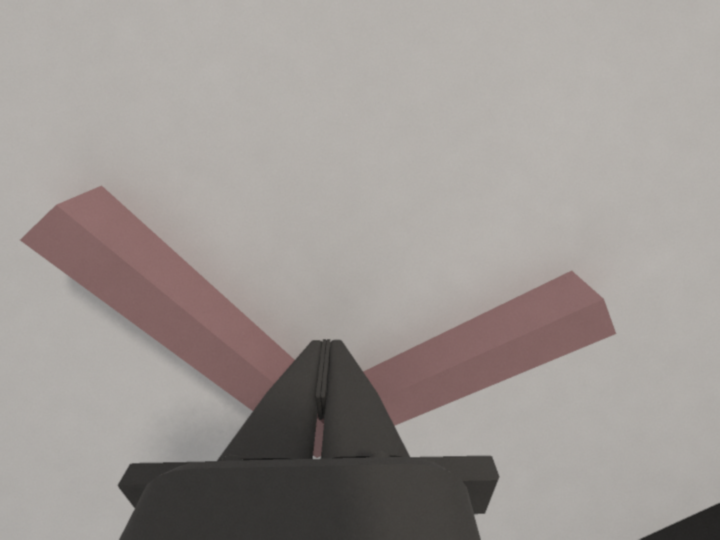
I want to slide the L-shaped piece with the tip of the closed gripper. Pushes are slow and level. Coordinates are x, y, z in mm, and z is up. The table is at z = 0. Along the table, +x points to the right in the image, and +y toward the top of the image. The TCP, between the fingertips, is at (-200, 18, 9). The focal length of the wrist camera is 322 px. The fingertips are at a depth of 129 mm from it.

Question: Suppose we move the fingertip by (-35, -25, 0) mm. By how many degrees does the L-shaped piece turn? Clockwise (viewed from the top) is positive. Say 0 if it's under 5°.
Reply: 0

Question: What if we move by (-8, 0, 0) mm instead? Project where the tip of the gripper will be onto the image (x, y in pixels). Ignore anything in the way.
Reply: (307, 350)

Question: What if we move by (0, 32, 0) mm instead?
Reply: (322, 283)
